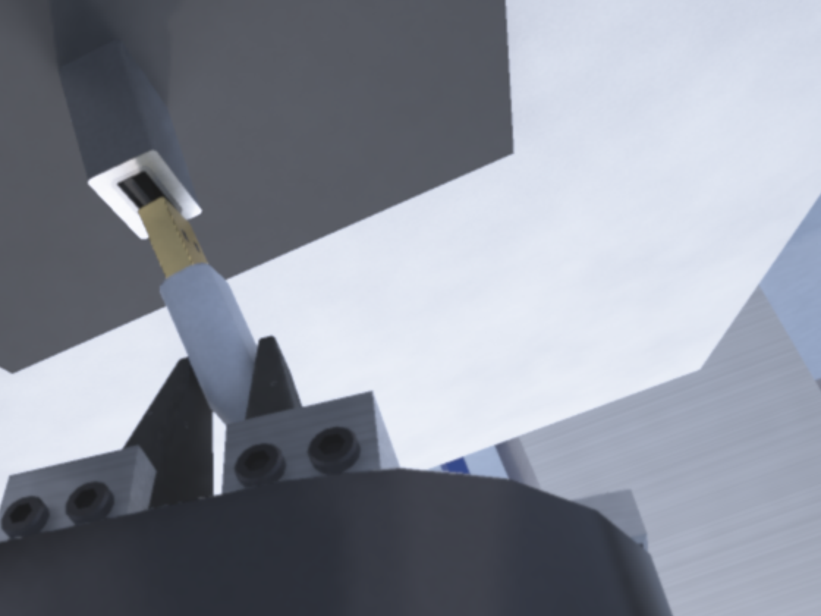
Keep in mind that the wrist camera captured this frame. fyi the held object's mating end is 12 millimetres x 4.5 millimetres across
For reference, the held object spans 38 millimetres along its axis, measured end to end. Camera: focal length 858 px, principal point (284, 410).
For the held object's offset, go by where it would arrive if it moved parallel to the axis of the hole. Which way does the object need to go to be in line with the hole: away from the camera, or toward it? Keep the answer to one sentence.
It needs to go toward the camera.

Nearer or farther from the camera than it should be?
farther

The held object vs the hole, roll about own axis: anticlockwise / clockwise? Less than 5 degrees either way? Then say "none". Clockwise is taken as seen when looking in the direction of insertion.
none

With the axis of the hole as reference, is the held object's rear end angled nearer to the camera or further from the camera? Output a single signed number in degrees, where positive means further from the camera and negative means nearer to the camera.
7

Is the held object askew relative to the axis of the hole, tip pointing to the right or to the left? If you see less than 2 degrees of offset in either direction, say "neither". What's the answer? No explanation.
Left

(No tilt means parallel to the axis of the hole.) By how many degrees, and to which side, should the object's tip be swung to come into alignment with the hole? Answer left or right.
6 degrees, right

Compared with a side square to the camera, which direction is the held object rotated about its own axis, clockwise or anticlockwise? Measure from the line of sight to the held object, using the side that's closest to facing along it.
Anticlockwise
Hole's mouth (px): (148, 197)
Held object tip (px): (164, 216)
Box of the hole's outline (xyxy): [115, 169, 178, 223]
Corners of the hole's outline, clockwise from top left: (115, 183), (144, 169), (178, 211), (151, 223)
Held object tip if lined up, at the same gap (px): (149, 204)
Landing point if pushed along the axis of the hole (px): (162, 210)
